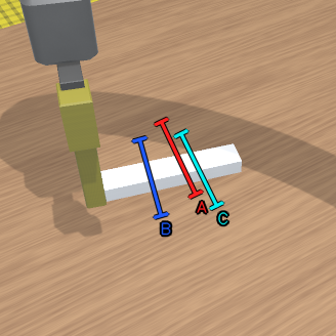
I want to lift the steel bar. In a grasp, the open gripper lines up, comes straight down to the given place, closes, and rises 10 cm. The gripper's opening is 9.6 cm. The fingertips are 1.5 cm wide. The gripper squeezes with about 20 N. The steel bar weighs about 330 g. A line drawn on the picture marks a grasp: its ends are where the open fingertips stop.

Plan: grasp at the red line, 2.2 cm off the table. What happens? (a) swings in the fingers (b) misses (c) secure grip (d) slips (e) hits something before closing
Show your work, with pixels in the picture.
Open fingertips: (161, 121) and (195, 194)
Way in: clear.
Between the pads: nothing. They close 0.7 cm short of it.
Answer: b
